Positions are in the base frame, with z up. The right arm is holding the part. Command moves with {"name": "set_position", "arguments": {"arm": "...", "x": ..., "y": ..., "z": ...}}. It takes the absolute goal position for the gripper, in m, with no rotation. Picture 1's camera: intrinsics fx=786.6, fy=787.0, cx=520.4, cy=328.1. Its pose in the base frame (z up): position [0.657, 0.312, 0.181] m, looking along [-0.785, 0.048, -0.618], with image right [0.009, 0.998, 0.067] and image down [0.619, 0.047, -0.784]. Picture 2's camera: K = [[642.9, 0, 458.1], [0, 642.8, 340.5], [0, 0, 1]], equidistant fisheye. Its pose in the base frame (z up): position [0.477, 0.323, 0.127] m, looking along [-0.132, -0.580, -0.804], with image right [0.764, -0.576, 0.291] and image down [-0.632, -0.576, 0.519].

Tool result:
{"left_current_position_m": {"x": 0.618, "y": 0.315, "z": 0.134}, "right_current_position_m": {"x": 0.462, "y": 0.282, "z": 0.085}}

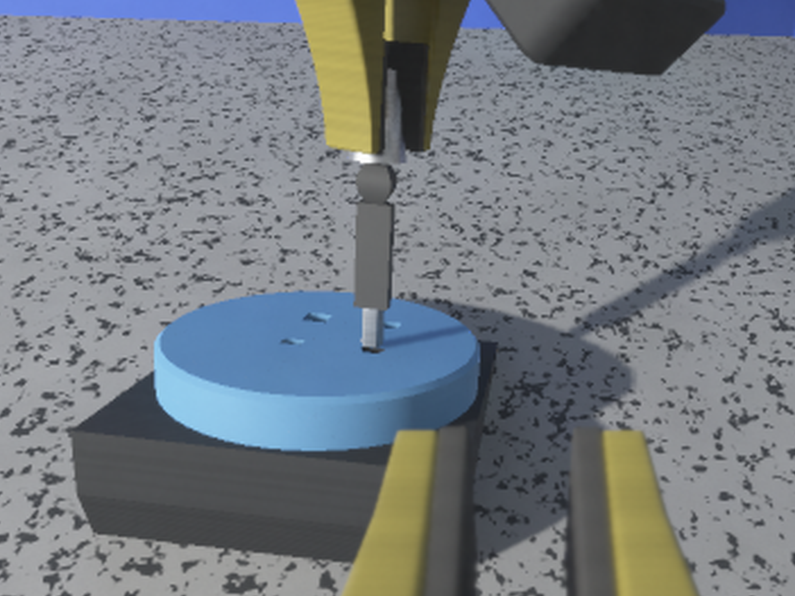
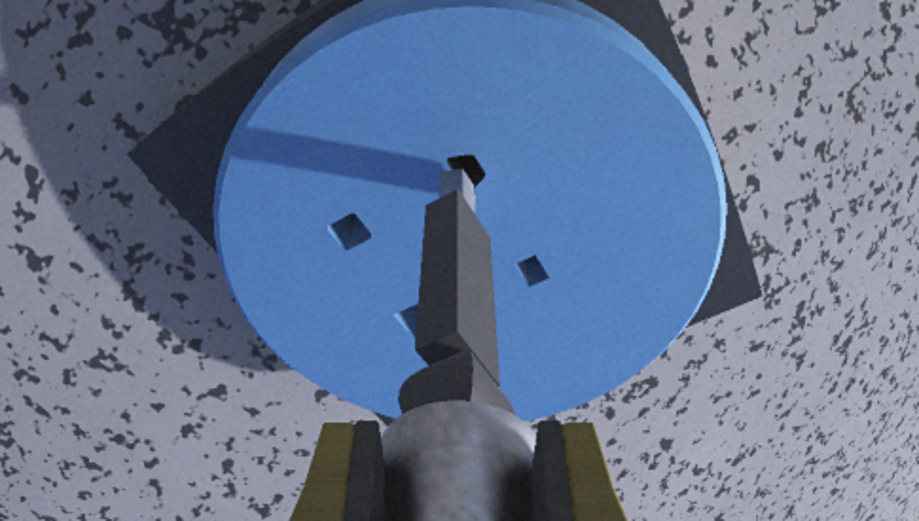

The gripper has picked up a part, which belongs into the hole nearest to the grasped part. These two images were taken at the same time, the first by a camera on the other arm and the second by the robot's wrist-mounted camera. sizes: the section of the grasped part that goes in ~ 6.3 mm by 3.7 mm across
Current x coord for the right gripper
0.462
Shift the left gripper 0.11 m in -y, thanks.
{"name": "set_position", "arguments": {"arm": "left", "x": 0.618, "y": 0.205, "z": 0.134}}
